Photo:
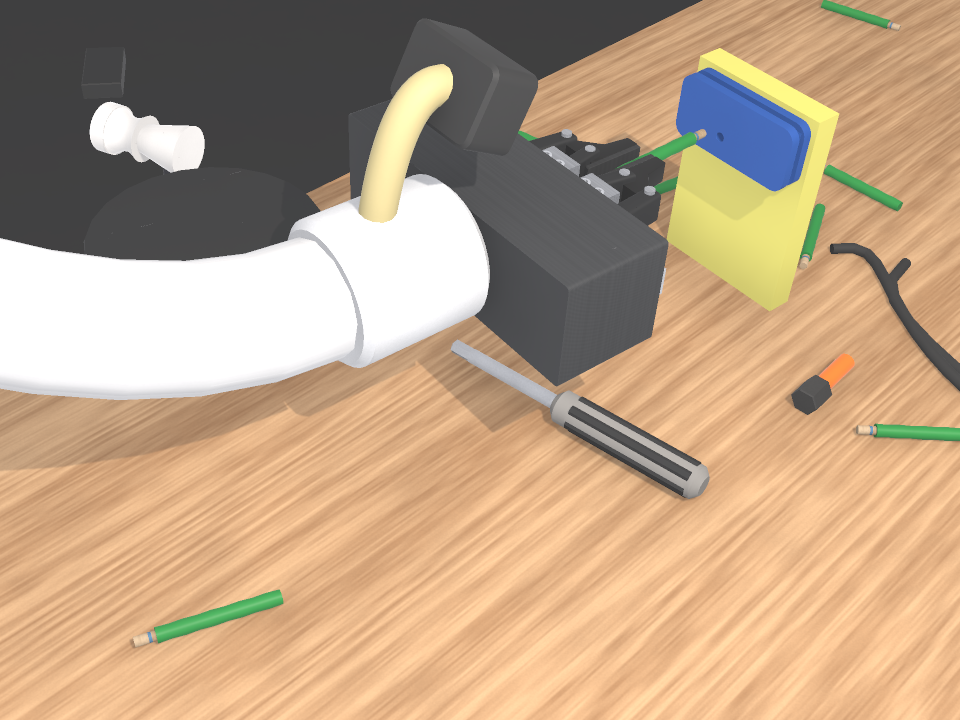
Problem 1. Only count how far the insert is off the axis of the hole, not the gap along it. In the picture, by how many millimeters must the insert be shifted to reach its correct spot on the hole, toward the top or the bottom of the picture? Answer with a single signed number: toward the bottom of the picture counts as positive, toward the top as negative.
+5 mm
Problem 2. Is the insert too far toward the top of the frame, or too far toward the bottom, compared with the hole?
Too far toward the top
